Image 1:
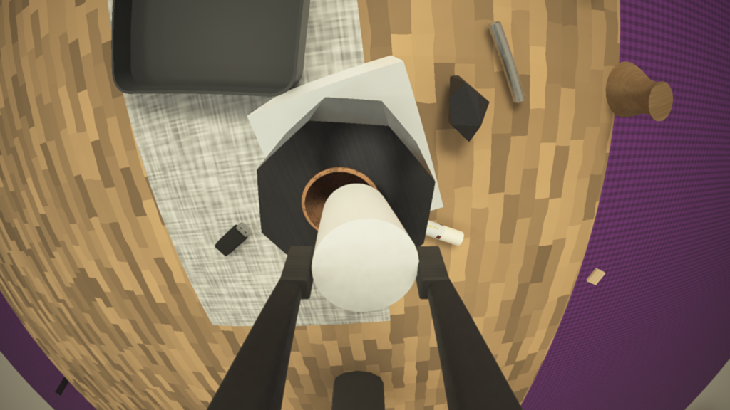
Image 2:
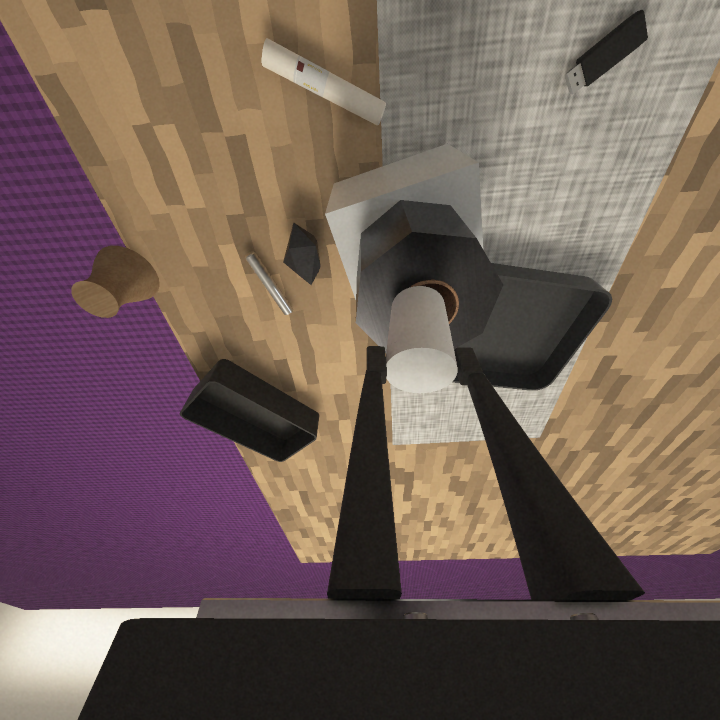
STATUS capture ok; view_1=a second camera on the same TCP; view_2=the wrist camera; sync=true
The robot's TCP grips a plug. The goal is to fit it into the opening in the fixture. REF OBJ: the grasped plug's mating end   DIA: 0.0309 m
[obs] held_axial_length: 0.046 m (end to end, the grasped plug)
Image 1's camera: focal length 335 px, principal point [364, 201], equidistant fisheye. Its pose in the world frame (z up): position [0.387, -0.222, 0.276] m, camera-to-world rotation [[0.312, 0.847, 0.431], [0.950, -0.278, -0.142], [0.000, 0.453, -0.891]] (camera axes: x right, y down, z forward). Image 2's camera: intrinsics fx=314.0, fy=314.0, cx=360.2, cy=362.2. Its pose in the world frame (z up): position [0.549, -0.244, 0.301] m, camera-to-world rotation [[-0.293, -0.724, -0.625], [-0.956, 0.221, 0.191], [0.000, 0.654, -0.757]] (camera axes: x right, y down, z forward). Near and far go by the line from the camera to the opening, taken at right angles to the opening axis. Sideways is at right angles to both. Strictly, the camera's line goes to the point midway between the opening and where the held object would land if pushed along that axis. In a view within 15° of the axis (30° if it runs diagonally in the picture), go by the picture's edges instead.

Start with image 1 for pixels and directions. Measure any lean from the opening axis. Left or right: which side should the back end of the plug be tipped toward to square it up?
Left

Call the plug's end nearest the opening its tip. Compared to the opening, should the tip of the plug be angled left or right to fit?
Right.

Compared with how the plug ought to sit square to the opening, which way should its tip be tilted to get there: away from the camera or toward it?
Toward it

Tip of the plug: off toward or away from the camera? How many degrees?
Away, 9°

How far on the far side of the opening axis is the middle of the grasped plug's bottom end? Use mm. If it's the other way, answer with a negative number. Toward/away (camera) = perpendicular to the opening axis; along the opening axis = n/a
+2.3

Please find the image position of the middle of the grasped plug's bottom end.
[356, 215]

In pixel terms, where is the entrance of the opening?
[340, 205]

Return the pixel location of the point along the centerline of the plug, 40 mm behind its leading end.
[364, 260]

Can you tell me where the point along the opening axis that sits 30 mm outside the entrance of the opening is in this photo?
[335, 244]

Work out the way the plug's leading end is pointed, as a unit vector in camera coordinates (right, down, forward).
[-0.09, -0.31, 0.95]

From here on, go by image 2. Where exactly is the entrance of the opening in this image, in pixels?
[427, 309]

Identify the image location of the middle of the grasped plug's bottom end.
[417, 307]

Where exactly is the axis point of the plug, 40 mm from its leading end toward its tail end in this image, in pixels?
[419, 362]

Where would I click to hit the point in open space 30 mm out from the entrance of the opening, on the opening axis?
[437, 341]

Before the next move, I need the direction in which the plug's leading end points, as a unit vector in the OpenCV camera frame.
[0.09, -0.76, 0.65]

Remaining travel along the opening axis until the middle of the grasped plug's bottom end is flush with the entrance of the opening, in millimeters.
3.8 mm

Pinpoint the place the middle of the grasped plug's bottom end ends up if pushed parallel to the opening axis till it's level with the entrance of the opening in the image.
[416, 304]

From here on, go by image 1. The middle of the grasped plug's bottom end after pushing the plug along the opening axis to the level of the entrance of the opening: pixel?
[356, 211]
